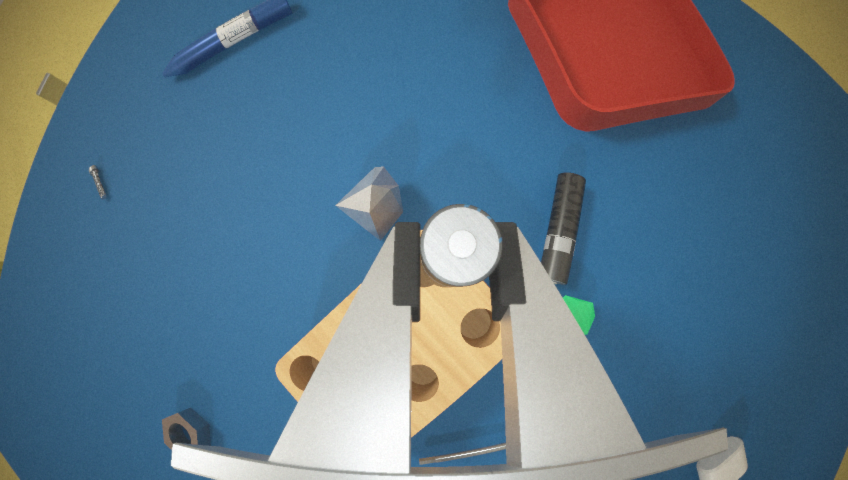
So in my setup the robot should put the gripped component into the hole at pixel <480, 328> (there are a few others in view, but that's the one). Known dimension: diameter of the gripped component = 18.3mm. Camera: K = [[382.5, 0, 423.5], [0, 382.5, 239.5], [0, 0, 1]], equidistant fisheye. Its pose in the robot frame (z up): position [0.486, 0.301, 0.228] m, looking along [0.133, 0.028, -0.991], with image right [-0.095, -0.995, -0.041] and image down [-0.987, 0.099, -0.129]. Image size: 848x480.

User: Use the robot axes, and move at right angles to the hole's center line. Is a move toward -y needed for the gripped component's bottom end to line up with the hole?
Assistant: Yes

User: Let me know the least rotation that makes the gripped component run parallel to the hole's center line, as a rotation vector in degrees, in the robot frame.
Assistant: [-2, 0, 0]

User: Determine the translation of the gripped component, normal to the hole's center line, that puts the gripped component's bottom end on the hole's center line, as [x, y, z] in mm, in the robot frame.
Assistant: [-30.4, -14.7, 0.0]

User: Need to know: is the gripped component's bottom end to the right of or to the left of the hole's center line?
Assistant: Left

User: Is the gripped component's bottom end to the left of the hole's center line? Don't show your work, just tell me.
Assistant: Yes

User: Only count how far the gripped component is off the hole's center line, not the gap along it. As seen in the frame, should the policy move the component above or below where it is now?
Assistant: Below

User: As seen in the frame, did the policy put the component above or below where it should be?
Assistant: Above

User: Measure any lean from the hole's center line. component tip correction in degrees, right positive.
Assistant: 2

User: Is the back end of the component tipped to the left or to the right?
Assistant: right

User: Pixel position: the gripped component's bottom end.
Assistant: [445, 263]

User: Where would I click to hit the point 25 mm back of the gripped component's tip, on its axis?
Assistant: [449, 258]

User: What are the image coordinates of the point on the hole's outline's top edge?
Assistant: [480, 308]

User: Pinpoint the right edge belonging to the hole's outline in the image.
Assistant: [500, 327]

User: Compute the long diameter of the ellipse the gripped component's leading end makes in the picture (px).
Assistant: 47

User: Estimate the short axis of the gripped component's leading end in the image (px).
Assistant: 47

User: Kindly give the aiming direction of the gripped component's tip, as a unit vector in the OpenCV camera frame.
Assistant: [0.00, 0.13, 0.99]

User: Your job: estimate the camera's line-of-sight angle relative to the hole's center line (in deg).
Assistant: 8

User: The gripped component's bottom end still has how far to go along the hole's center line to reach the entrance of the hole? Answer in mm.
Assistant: Unclear when looking along the axis: probably 25 to 44 mm. A side view would settle it.

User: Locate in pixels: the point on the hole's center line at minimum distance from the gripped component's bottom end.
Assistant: [490, 337]

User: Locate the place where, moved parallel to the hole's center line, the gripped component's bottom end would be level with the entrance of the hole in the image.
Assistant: [444, 269]

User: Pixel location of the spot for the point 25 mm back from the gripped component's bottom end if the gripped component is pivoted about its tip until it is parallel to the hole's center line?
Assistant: [446, 258]
